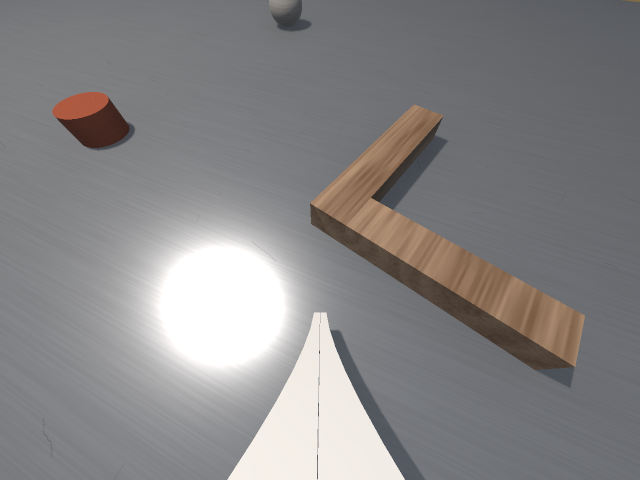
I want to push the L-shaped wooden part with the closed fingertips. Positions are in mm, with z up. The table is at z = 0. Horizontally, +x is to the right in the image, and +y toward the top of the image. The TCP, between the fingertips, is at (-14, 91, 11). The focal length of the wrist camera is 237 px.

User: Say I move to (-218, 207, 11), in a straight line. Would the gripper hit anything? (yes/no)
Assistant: no
